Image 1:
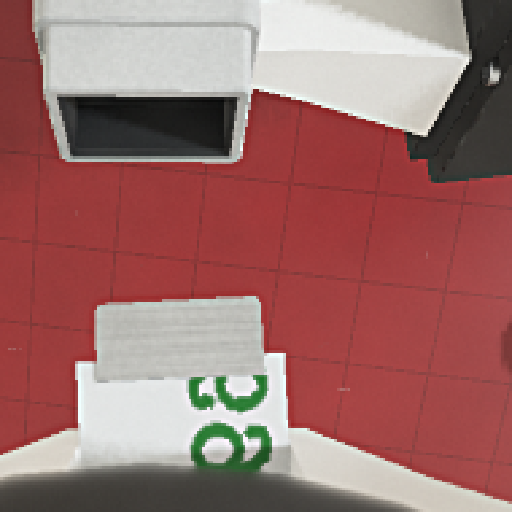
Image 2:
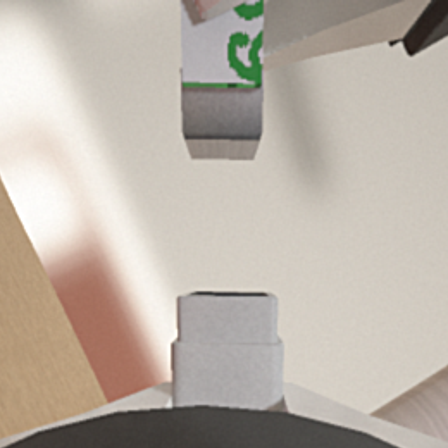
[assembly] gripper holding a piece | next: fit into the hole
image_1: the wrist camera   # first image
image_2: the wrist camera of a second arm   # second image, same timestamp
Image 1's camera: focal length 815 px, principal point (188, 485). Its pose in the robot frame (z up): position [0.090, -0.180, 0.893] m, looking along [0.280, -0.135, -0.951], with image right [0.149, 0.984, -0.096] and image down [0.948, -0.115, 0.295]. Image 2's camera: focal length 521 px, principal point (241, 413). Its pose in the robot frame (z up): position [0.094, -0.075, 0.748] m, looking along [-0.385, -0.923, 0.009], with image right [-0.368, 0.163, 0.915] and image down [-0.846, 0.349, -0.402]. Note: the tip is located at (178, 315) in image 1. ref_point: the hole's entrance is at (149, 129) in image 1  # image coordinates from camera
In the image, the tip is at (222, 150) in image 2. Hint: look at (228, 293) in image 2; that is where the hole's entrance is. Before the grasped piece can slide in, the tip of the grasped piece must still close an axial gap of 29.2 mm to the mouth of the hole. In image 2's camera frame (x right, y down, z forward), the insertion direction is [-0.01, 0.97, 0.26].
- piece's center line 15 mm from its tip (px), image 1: (183, 412)
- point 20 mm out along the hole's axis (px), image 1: (149, 254)
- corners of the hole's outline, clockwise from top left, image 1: (64, 99), (231, 101), (224, 155), (76, 154)
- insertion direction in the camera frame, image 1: [0.00, -0.99, 0.10]
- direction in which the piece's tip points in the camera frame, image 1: [-0.05, -0.99, 0.11]
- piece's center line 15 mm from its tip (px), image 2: (222, 67)
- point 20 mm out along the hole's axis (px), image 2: (229, 201)
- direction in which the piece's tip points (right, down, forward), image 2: [-0.01, 0.95, 0.30]
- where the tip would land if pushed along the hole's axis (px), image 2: (222, 294)
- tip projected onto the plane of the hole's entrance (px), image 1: (178, 133)
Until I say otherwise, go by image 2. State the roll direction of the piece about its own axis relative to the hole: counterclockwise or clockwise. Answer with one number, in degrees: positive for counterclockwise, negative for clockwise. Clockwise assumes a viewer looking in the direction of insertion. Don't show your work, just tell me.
2.0
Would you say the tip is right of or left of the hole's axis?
left
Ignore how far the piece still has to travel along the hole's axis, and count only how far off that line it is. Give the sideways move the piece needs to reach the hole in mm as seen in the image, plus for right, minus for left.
+1.4 mm
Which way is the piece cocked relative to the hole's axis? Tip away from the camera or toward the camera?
away
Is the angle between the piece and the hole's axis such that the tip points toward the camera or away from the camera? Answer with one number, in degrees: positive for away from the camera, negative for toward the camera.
2.4
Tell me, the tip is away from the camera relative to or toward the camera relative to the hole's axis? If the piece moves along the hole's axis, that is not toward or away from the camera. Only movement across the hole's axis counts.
toward
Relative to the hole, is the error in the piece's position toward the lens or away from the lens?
Toward the lens
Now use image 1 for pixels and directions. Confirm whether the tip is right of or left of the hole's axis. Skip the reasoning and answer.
right
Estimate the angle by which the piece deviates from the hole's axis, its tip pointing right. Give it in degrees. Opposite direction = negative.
-2.4
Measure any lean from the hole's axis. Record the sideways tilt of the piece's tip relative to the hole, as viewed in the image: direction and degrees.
Left, 2.4°
